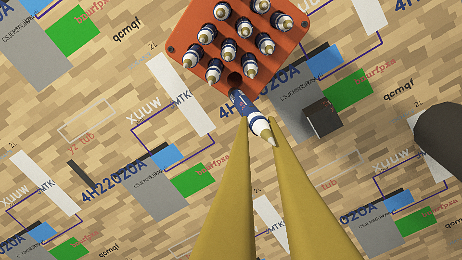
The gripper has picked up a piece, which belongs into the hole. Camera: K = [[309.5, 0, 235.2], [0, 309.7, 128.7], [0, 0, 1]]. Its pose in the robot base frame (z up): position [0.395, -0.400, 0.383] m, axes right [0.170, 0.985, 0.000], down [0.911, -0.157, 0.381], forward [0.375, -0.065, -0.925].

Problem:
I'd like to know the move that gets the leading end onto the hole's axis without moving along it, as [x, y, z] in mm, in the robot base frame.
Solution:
[-4.1, 0.9, 0.0]
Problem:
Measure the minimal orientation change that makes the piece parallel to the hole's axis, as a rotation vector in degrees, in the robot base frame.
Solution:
[11, -1, 0]
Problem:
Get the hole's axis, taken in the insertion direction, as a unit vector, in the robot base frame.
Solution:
[0.00, 0.00, -1.00]
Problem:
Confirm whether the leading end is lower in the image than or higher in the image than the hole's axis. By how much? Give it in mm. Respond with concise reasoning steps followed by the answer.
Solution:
Leading end at [234, 93], hole at [234, 80]
Gap along the axis ≈ 21.2 mm
Pushed straight in, it lands at [234, 85]
Its miss has a component of 5.5 px down in the image
Scale that way ≈ 1.31 px/mm
Offset = 5.5 / 1.31 = 4.2 mm
So: lower, 4.2 mm
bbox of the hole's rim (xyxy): [226, 72, 242, 87]
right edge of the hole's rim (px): [242, 80]
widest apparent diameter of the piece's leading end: 11 px
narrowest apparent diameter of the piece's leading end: 11 px
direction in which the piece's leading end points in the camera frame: [-0.19, -0.35, 0.92]
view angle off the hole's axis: 13°
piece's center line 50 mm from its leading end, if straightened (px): [234, 118]
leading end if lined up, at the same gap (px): [234, 87]
